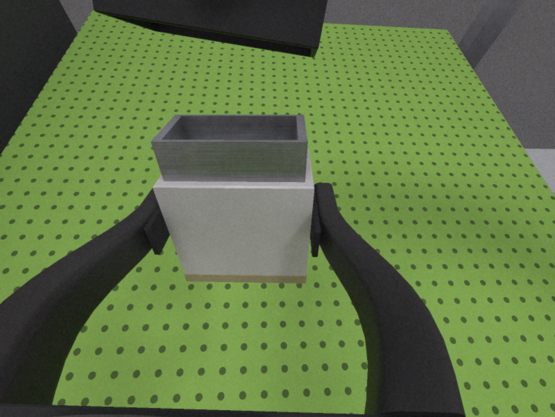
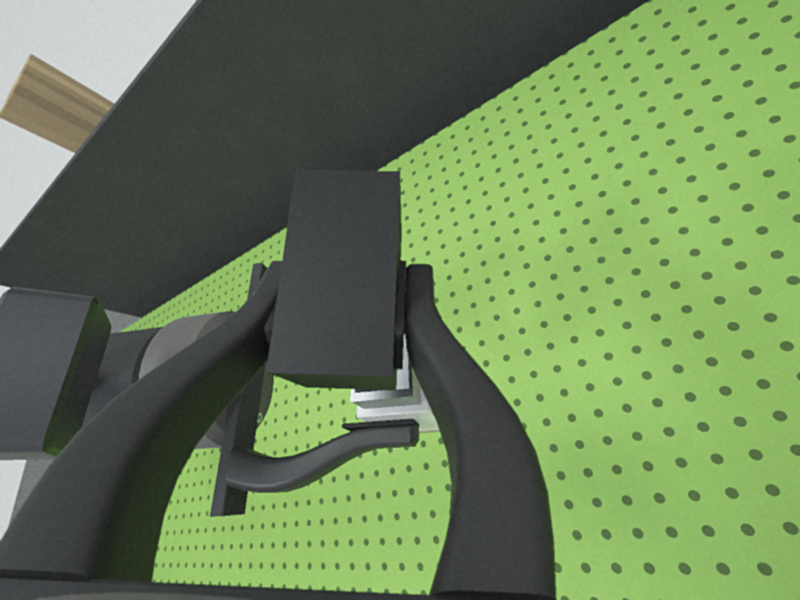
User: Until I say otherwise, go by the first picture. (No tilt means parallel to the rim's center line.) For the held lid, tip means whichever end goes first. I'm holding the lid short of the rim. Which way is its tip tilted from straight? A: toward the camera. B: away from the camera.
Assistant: A

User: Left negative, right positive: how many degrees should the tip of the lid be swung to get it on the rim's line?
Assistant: 11°
